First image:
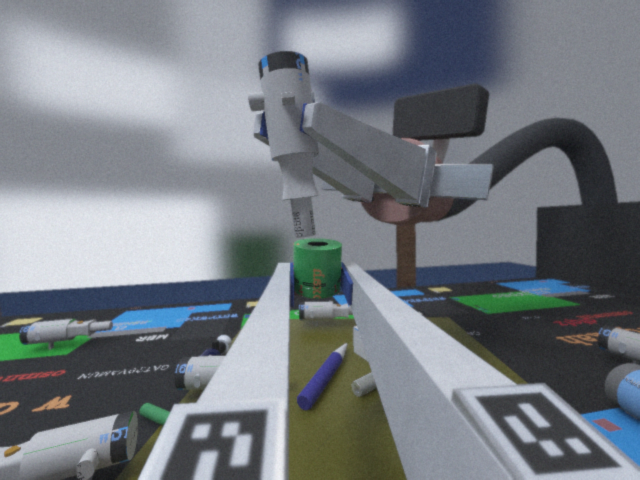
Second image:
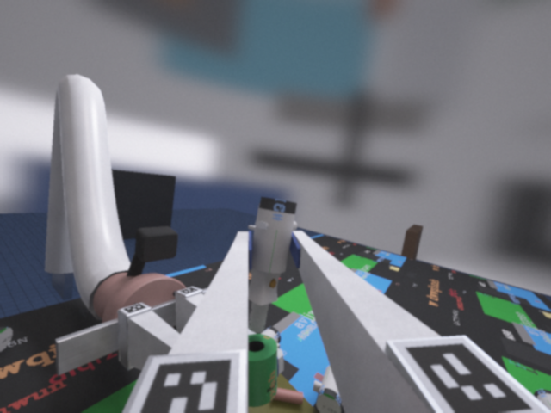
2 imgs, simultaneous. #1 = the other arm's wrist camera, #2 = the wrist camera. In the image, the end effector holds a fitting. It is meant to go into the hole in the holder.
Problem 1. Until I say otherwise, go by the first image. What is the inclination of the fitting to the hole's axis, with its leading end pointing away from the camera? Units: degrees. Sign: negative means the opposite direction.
-6

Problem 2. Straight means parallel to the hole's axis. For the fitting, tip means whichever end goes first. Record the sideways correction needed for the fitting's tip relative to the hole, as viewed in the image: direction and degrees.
Left, 8°

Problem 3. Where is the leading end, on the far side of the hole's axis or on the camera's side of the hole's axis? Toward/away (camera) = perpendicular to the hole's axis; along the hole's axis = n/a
Camera's side
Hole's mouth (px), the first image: [317, 243]
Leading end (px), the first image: [305, 235]
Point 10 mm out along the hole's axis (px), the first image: [318, 224]
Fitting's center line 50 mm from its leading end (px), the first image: [291, 127]
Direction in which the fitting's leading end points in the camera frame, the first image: [0.12, 0.99, 0.11]
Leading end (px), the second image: [256, 328]
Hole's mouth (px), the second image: [255, 346]
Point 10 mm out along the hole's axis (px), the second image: [255, 328]
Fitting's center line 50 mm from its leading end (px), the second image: [270, 244]
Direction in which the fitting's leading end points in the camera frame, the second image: [-0.17, 0.98, -0.01]
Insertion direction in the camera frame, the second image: [0.00, 1.00, 0.02]
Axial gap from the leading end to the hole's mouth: 5.2 mm
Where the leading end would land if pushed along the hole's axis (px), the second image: [256, 337]
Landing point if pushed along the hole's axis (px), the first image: [305, 246]

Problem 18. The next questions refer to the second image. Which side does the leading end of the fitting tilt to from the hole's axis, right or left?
Left

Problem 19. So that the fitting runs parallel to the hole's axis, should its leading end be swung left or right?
Right
